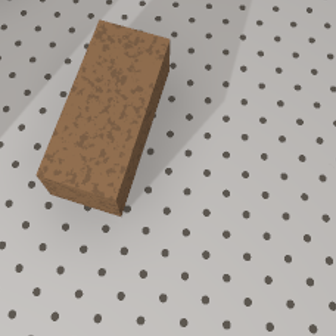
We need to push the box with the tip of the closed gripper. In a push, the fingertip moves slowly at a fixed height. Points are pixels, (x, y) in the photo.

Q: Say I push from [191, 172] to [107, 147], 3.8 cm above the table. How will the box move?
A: It slides, and turns clockwise by about 25° (seen from above).
